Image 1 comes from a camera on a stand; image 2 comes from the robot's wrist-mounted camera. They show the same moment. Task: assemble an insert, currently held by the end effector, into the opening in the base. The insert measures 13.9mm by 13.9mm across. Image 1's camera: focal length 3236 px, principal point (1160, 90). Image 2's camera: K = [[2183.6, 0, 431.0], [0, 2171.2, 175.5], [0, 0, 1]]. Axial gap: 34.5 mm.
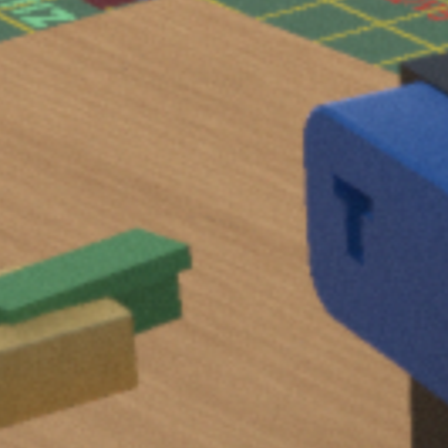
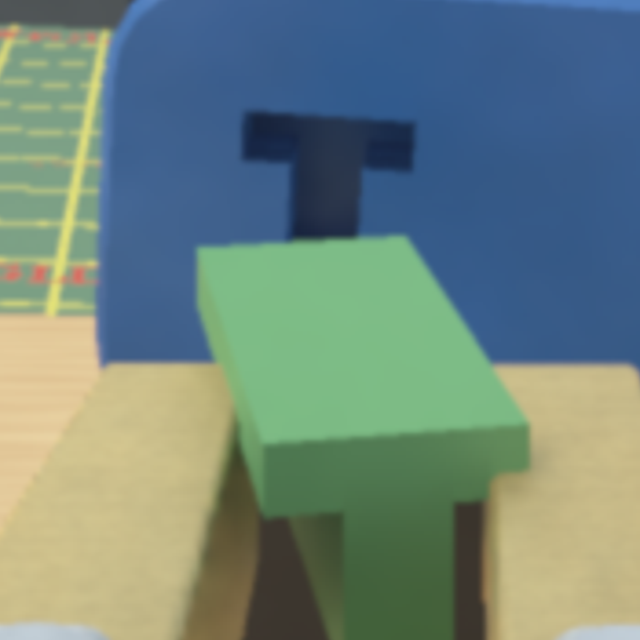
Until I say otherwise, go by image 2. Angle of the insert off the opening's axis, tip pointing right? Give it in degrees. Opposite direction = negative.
-12
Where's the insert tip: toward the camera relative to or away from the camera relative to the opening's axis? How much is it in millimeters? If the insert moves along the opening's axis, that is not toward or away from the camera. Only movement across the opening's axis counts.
Away, 0.5 mm
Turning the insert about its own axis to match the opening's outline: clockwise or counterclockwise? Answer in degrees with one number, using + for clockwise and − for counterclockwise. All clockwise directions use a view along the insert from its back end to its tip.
4
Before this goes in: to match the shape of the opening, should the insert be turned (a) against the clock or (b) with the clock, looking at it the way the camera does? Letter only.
b
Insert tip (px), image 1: (167, 274)
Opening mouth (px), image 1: (353, 222)
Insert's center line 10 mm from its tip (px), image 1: (117, 293)
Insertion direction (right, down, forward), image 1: [0.75, -0.20, 0.63]
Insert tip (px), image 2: (303, 341)
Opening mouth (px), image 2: (324, 199)
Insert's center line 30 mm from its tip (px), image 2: (383, 523)
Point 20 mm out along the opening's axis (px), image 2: (308, 269)
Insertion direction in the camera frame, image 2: [0.01, -0.25, 0.97]
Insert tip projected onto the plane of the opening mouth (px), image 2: (331, 206)
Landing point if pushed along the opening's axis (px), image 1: (355, 227)
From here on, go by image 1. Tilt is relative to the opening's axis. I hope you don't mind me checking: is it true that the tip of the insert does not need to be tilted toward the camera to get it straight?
No
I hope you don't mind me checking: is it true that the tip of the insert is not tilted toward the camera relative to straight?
Yes
